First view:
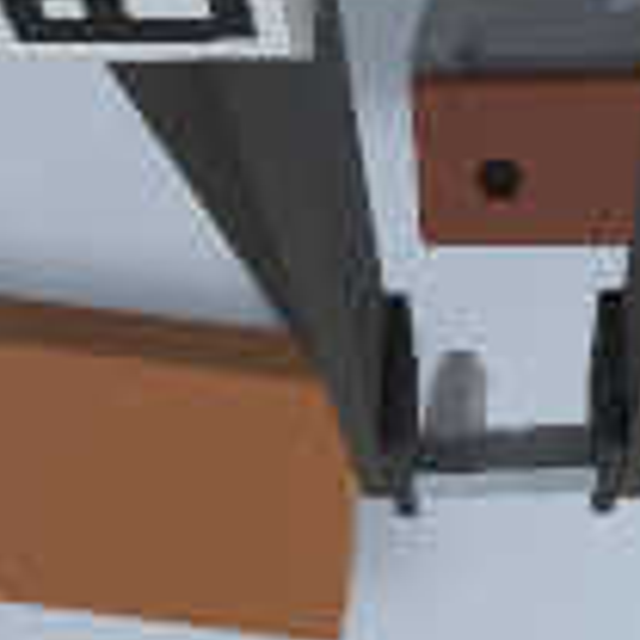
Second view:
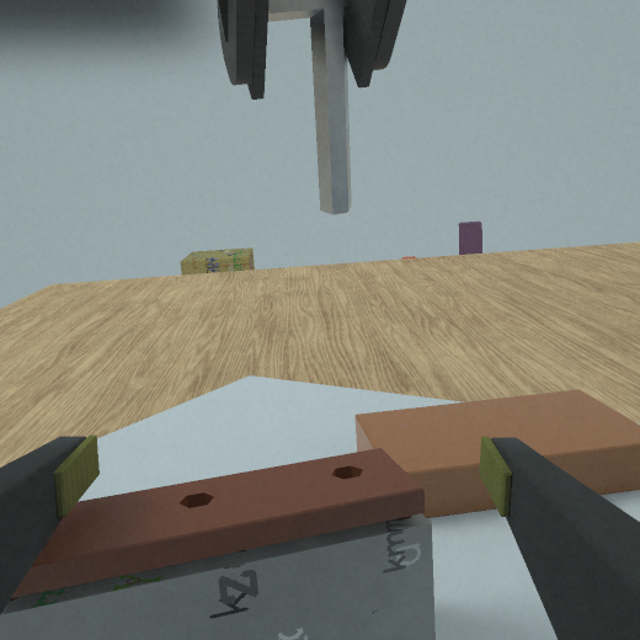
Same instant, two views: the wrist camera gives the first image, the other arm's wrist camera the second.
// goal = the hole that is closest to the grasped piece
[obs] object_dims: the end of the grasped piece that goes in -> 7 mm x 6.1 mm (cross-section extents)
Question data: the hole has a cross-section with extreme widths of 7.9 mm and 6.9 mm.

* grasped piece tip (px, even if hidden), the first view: (459, 375)
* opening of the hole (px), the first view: (499, 180)
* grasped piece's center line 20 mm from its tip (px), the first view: (455, 413)
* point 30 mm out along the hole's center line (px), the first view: (484, 270)
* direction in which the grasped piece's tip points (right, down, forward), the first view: [0.03, -0.26, 0.97]
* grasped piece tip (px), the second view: (336, 209)
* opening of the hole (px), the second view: (347, 472)
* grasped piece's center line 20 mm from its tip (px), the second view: (332, 113)
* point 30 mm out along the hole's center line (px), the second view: (339, 349)
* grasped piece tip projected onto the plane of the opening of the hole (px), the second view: (352, 474)
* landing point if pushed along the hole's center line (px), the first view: (493, 170)
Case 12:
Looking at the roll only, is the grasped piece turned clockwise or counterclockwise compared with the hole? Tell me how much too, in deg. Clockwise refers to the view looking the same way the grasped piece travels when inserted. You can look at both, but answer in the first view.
1° counterclockwise
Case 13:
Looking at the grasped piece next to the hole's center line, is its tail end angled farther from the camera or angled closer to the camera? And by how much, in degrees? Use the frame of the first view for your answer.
19° closer
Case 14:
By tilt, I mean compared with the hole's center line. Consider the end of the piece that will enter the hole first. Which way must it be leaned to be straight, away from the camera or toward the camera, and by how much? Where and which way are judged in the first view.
Toward the camera, 19°
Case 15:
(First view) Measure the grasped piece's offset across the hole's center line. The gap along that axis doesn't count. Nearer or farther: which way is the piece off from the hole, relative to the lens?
Nearer
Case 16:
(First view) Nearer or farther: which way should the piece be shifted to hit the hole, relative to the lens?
Farther
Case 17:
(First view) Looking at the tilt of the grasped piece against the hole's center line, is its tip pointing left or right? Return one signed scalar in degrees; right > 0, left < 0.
-1
